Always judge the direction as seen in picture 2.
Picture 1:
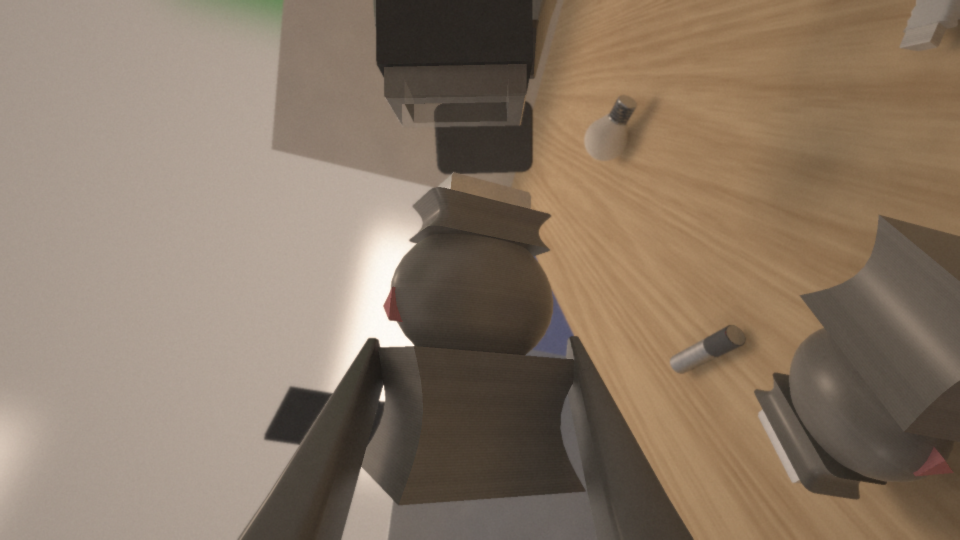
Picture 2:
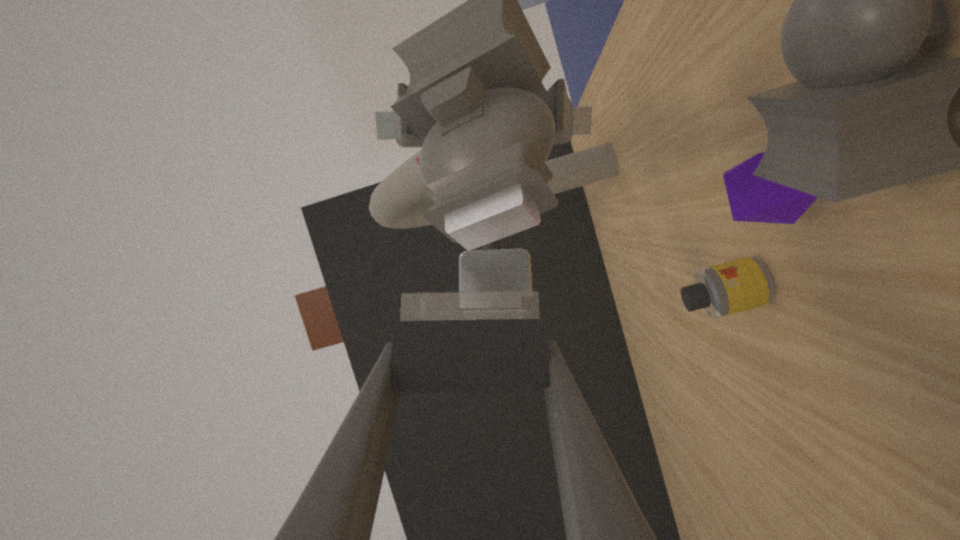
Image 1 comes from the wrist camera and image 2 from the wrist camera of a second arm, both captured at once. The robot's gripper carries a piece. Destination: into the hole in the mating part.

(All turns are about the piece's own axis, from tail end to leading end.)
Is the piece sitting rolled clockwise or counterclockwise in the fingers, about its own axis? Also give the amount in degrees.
28° counterclockwise
